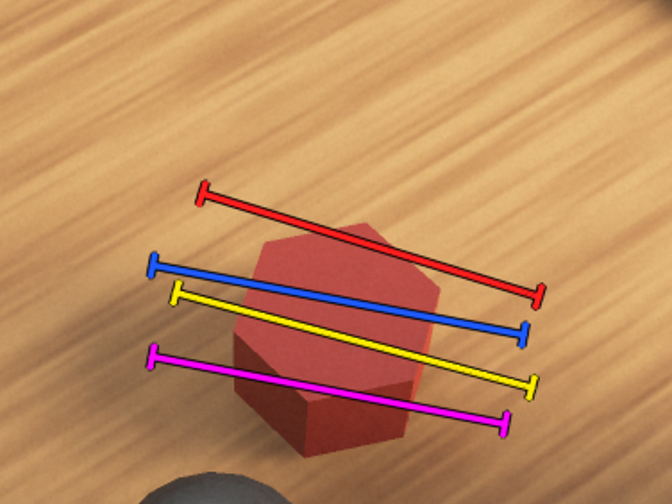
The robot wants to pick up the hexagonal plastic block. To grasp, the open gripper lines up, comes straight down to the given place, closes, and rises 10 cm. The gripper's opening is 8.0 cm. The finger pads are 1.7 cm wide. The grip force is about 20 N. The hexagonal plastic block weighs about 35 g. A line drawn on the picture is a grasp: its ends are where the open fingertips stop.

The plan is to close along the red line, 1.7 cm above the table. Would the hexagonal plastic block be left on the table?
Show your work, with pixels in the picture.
Open fingertips: (202, 193) and (538, 296)
Way in: clear.
The fingers overlap it by 1.2 cm from their tips.
They meet a corner or a slope.
That's too steep for friction to hold.
Answer: Yes
